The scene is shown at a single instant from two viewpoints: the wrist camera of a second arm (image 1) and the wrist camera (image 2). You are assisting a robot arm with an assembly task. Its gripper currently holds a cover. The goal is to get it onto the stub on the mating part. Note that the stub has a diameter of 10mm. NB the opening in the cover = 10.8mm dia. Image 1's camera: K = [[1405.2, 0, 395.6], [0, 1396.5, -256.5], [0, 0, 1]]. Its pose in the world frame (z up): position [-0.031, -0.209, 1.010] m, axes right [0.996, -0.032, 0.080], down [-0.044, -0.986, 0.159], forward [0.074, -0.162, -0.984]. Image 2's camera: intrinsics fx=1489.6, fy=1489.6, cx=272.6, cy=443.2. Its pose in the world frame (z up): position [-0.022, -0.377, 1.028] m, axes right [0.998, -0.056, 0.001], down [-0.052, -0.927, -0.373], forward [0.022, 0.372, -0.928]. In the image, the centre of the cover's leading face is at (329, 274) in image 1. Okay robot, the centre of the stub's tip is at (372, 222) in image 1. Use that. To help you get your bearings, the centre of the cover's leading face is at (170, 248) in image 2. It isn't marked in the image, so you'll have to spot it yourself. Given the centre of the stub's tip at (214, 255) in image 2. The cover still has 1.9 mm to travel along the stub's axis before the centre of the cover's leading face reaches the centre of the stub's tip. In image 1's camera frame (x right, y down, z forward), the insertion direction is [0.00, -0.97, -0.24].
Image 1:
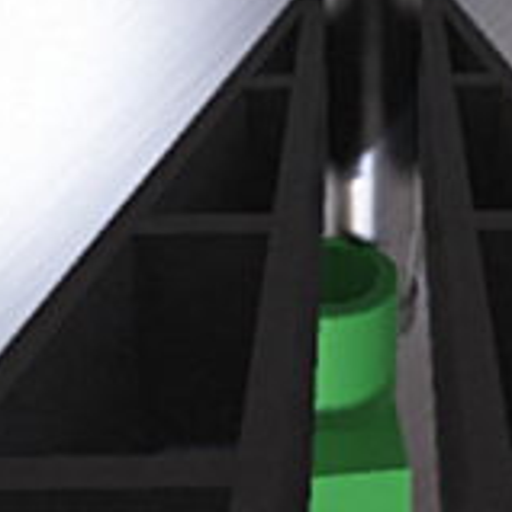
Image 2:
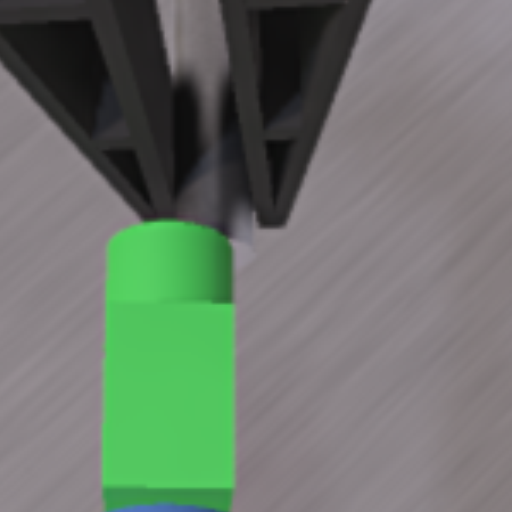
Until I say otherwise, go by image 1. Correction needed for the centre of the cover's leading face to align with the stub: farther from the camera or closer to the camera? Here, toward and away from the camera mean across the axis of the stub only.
Farther
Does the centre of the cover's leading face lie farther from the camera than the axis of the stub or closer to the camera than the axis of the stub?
Closer
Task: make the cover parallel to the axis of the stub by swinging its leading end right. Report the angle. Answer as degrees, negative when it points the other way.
-1
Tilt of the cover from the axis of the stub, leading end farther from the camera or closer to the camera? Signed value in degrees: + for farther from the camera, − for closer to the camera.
2
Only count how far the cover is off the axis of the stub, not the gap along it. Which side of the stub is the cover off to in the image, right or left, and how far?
Left, 5 mm
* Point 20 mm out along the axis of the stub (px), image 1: (373, 377)
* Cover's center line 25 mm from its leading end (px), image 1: (327, 478)
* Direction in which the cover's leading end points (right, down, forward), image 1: [0.02, -0.98, -0.21]
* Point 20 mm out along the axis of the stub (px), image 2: (217, 408)
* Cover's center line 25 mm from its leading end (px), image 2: (168, 447)
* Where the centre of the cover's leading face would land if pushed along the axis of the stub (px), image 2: (170, 234)
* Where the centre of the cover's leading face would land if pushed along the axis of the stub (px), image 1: (329, 258)
